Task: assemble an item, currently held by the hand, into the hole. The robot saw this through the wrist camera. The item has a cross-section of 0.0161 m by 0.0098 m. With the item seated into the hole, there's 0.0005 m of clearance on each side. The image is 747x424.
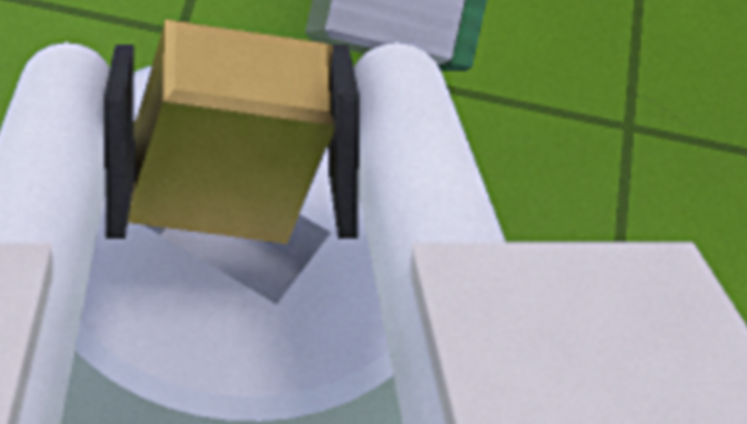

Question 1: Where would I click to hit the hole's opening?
(234, 226)
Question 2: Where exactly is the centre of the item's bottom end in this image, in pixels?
(205, 197)
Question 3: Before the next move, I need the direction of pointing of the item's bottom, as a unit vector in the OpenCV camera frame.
[-0.22, 0.70, 0.68]
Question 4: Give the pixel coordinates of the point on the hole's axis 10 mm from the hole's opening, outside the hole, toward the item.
(242, 169)
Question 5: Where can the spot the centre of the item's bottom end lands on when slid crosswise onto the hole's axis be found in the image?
(241, 176)
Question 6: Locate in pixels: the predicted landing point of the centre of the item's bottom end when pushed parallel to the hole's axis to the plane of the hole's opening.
(199, 248)
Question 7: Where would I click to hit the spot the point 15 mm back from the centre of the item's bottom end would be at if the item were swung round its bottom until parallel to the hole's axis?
(215, 103)
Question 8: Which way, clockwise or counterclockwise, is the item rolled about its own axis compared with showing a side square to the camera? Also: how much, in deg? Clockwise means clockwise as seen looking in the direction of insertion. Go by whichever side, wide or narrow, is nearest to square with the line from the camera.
15.4° counterclockwise
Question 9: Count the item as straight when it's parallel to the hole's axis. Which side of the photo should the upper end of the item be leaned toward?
The left.
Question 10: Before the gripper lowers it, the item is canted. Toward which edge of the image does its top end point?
Right
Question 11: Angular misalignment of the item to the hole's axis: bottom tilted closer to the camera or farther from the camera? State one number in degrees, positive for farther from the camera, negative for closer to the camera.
-2.2
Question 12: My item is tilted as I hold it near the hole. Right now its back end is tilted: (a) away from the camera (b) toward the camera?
a
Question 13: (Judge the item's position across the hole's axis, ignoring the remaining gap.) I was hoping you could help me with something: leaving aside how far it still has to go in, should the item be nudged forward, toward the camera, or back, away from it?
back
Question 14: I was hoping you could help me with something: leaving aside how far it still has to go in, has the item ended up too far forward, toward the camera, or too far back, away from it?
forward
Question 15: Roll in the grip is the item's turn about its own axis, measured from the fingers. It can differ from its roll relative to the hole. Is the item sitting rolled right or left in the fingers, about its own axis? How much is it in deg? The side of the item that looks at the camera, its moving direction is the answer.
0.2° right
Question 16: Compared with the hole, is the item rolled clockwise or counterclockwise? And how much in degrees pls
33.1° counterclockwise
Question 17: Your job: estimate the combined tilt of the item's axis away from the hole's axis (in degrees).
8.6
